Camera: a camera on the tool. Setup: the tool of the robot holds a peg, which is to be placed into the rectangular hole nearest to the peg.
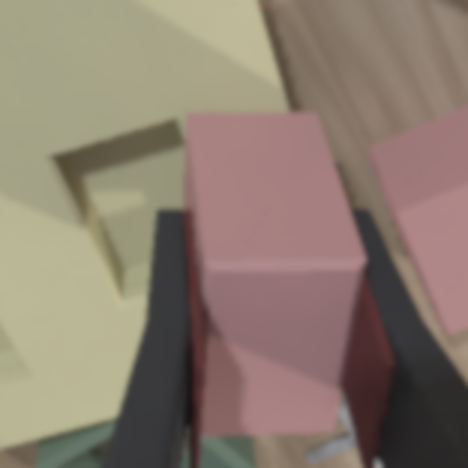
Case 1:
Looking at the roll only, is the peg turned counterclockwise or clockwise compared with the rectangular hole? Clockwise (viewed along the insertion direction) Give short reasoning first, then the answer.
Across its leading end, its midline runs from [188, 194] to [298, 193]
Matched to the rectangular hole, that would run from [190, 209] to [297, 178]
So it's rolled about 20° clockwise
Final answer: clockwise
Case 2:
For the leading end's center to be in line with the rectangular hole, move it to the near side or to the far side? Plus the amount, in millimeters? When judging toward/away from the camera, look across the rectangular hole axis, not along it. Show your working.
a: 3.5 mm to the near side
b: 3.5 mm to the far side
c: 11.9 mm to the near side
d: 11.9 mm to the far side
Leading end at [243, 193], rectangular hole at [147, 218]
Gap along the axis ≈ 0.1 mm
Pushed straight in, it lands at [243, 193]
Its miss has a component of 14.1 px to the near side
Scale that way ≈ 4.04 px/mm
Offset = 14.1 / 4.04 = 3.5 mm
Final answer: b
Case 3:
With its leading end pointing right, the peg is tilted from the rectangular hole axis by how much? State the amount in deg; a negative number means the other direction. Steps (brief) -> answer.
Leading end at [243, 193]
30 mm back along its center line: [263, 296]
If it were straight, that would be at [263, 296]
The difference has a component of 0.0 px left
At about 5.83 px/mm, that's 0.0 / 5.83 = 0.0 mm
Its back end leans asin(0.0 / 30) = 0° that way
Final answer: 0
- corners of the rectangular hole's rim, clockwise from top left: [52, 159], [176, 122], [233, 272], [122, 303]
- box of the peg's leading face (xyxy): [185, 114, 308, 265]
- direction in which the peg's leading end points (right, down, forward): [-0.08, -0.58, 0.81]
